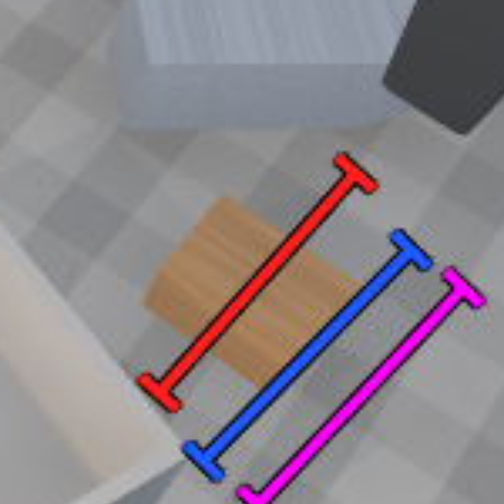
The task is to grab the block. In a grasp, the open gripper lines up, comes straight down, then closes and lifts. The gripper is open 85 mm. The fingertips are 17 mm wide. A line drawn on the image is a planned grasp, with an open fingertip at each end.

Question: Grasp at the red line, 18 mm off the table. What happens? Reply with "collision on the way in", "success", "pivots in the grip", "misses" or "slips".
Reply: success
